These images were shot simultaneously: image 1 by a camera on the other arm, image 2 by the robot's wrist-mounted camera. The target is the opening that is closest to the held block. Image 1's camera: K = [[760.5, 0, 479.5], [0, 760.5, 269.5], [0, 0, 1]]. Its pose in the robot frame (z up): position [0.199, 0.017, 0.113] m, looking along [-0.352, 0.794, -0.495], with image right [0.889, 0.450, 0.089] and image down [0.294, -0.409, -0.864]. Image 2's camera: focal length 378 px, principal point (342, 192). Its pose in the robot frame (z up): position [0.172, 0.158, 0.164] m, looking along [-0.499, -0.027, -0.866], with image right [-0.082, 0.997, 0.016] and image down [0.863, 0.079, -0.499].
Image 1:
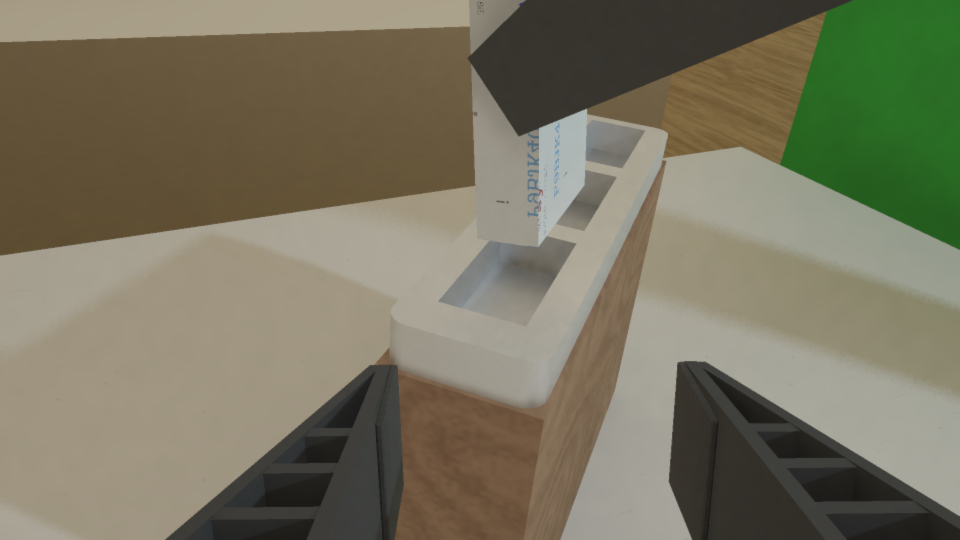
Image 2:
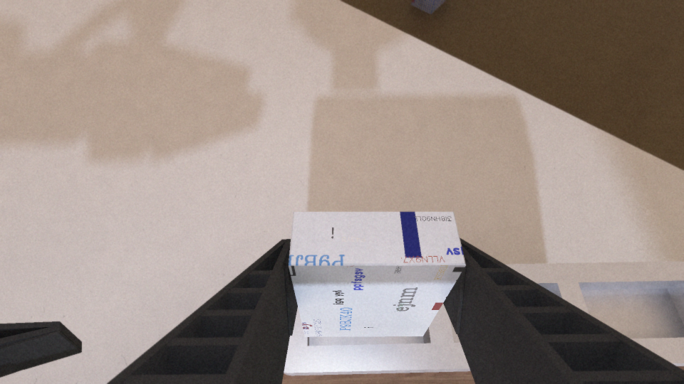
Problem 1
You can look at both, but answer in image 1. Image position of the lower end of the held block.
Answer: (534, 210)

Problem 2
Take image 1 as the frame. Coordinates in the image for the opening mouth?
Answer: (513, 270)

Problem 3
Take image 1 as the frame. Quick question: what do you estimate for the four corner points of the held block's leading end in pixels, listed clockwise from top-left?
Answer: (531, 180), (584, 186), (538, 248), (477, 239)

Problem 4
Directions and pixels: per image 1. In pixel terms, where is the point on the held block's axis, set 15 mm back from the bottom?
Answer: (535, 146)

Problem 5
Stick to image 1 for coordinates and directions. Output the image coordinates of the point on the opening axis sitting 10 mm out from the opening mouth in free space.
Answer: (517, 233)

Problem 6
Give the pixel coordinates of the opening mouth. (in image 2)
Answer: (367, 314)

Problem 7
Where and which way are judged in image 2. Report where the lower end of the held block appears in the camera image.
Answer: (363, 315)

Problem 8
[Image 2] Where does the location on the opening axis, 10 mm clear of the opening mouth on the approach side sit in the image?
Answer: (369, 308)

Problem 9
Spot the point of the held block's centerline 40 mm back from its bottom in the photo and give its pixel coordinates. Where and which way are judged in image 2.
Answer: (372, 256)

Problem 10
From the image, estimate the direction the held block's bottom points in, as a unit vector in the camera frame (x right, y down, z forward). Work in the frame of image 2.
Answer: [-0.01, 0.60, 0.80]

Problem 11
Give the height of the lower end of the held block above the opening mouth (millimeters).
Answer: 18.1 mm

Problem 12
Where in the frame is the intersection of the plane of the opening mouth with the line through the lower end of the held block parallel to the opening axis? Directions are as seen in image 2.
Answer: (359, 326)

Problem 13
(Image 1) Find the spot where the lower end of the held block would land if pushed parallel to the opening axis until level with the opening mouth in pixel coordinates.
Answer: (525, 279)

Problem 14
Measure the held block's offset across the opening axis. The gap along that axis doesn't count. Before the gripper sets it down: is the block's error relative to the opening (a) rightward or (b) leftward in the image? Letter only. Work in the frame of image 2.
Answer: b

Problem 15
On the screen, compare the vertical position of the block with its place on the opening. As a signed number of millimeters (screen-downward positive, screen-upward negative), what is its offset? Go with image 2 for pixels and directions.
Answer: +4.1 mm

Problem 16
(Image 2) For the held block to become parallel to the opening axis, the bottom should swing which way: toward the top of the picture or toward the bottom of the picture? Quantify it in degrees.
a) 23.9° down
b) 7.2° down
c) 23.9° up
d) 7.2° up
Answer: d

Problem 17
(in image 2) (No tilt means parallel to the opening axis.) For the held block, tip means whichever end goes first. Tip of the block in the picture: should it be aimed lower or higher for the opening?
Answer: higher

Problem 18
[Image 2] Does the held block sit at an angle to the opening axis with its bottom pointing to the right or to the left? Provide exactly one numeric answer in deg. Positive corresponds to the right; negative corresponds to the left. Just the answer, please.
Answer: 0.4
